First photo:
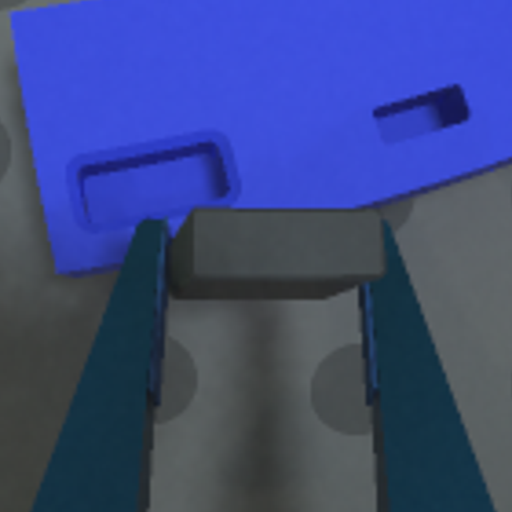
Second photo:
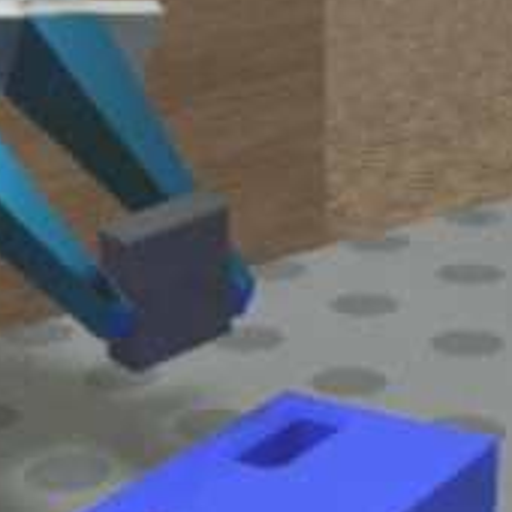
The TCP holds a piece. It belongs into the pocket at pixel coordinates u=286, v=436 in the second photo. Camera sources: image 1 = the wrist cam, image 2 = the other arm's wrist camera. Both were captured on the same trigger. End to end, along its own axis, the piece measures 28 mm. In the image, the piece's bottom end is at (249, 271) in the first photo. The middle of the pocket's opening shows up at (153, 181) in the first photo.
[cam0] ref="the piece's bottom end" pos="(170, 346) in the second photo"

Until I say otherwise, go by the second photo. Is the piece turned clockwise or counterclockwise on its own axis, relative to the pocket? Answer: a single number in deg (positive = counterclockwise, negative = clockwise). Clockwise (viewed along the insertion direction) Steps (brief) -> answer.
Across its bottom, its midline runs from (122, 366) to (216, 326)
Matched to the pocket, that would run from (133, 371) to (205, 322)
So it's rolled about 15° clockwise
Answer: -15
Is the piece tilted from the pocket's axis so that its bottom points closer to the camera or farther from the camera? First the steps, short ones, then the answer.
If it were straight, the piece would be seen about 69° from end-on
It's seen about 62° from end-on
Its tail end leans 69 - 62 = 7° closer to the camera, so its bottom points farther from the camera
Answer: farther
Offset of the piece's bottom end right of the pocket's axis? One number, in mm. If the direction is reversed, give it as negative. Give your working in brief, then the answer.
Bottom at (170, 346), pocket at (286, 436)
Gap along the axis ≈ 19.3 mm
Pushed straight in, it lands at (175, 434)
Its miss has a component of 111.7 px left
Scale that way ≈ 4.89 px/mm
Offset = 111.7 / 4.89 = 22.8 mm
Answer: -22.8
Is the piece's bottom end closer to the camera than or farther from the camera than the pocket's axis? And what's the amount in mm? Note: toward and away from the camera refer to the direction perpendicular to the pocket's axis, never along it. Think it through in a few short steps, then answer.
Bottom at (170, 346), pocket at (286, 436)
Gap along the axis ≈ 19.3 mm
Pushed straight in, it lands at (175, 434)
Its miss has a component of 5.9 px farther from the camera
Scale that way ≈ 1.97 px/mm
Offset = 5.9 / 1.97 = 3.0 mm
Answer: farther, 3.0 mm
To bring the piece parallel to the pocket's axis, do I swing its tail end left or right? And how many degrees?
0°
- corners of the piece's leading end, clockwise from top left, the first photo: (172, 242), (324, 244), (326, 296), (171, 295)
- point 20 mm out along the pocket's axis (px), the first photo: (152, 165)
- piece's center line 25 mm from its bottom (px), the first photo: (284, 247)
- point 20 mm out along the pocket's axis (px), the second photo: (285, 344)
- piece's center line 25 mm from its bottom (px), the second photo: (164, 230)
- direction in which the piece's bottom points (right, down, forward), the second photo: [0.03, 0.84, 0.54]
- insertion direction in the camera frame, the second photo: [0.03, 0.90, 0.43]
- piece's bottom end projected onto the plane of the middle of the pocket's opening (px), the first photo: (238, 274)
